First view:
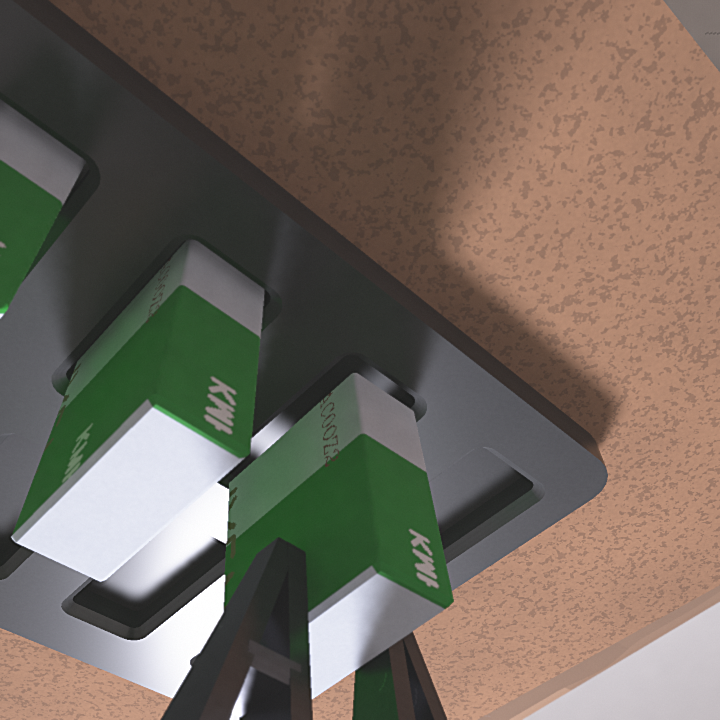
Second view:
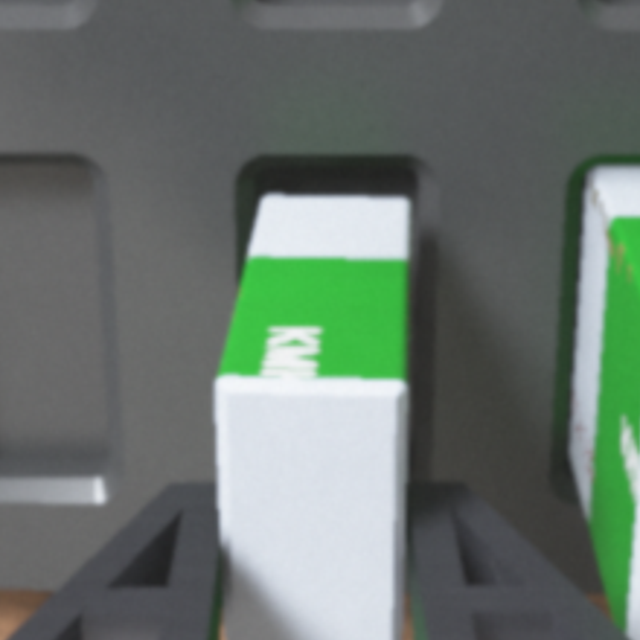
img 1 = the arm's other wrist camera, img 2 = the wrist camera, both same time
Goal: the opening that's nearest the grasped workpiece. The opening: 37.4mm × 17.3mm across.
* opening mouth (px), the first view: (316, 442)
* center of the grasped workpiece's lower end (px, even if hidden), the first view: (319, 446)
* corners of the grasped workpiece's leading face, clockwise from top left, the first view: (233, 480), (354, 373), (408, 410), (288, 510)
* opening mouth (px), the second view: (336, 337)
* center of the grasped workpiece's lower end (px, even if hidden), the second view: (336, 349)
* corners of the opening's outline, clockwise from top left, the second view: (252, 171), (420, 172), (414, 489), (259, 488)
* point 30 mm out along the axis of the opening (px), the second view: (333, 475)
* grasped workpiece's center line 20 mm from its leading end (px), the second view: (326, 442)
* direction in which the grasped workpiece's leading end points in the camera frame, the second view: [0.06, -0.40, 0.91]
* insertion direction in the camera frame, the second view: [0.02, -0.38, 0.92]
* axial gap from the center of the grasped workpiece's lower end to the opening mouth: 2 mm
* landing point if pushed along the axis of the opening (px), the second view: (336, 342)
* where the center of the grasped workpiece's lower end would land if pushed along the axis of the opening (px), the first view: (319, 440)

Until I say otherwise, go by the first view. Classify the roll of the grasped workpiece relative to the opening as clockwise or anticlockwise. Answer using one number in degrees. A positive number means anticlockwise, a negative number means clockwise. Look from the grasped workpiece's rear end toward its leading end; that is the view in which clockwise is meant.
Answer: 0.0

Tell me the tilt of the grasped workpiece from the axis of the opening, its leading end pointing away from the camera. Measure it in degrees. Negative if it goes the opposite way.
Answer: -0.5

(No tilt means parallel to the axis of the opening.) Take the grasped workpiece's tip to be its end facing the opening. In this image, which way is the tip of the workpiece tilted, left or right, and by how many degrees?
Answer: Left, 2.6 degrees
